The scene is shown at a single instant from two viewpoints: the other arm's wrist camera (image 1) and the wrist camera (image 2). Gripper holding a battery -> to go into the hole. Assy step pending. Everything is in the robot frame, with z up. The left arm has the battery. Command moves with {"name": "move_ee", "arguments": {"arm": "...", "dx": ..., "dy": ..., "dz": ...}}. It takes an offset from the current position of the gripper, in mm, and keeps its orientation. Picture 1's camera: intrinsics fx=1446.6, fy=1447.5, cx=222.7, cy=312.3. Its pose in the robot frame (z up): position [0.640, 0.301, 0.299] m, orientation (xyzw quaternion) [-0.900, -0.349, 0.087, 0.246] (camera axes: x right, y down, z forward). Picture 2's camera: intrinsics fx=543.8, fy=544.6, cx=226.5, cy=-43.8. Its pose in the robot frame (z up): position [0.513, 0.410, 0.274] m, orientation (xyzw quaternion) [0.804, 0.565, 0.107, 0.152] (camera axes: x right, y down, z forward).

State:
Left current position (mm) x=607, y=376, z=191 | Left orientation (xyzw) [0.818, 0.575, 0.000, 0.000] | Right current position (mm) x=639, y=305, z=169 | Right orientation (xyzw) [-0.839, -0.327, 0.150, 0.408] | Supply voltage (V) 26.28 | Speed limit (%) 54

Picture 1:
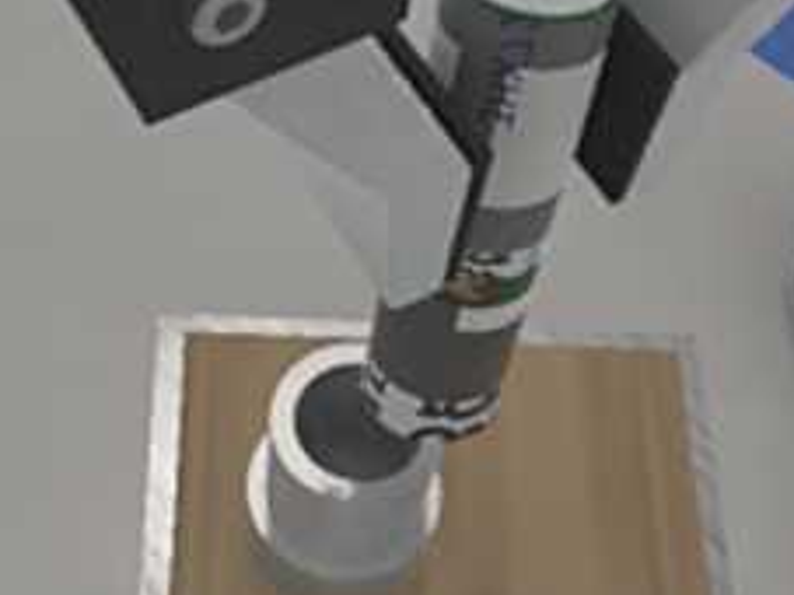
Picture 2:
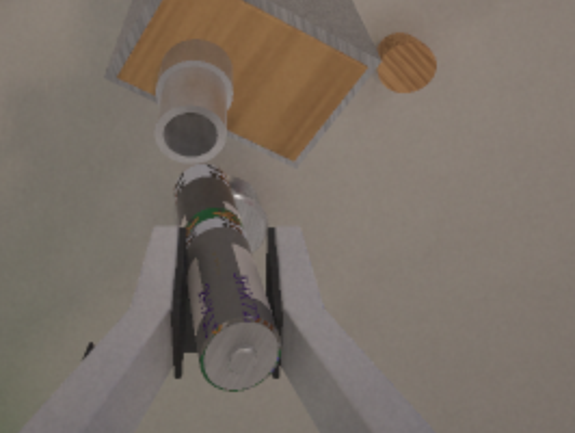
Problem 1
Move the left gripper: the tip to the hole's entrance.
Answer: {"name": "move_ee", "arguments": {"arm": "left", "dx": -7, "dy": -1, "dz": -14}}
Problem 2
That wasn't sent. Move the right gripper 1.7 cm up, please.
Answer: {"name": "move_ee", "arguments": {"arm": "right", "dx": 0, "dy": 0, "dz": 17}}
